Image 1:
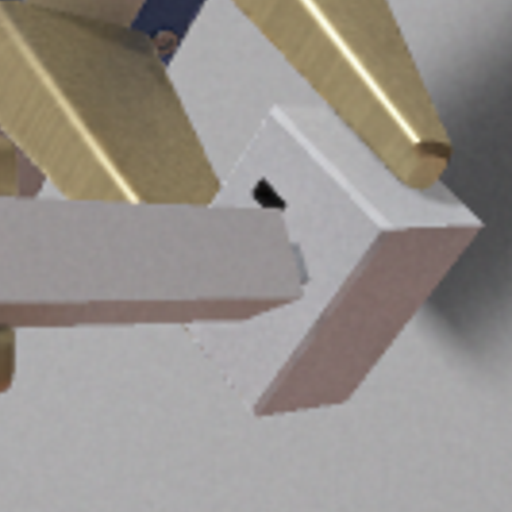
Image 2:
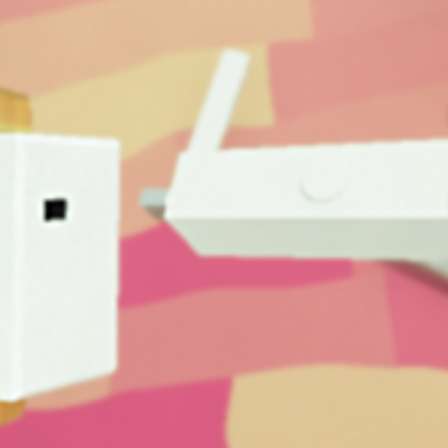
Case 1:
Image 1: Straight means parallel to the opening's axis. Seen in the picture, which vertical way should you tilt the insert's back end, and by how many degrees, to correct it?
Down, 2.7°

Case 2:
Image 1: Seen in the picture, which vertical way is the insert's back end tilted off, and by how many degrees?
Up, 2.7°

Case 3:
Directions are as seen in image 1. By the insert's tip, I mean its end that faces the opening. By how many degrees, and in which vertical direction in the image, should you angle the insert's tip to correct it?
2.7° up

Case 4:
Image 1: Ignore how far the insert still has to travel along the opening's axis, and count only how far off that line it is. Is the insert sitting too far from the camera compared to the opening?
No

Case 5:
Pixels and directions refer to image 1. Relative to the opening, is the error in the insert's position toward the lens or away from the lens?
Toward the lens

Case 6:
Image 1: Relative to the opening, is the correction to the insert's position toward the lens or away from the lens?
Away from the lens

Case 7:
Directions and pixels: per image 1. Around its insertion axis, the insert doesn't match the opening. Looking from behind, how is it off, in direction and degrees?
Clockwise by 29.0°

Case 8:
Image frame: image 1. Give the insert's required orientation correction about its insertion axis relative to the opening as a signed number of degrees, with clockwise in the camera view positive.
-29.0°

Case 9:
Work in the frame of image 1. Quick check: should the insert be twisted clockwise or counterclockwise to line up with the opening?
counterclockwise

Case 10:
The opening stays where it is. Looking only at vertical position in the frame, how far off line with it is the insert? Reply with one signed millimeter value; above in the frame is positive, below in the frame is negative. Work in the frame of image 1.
-7 mm
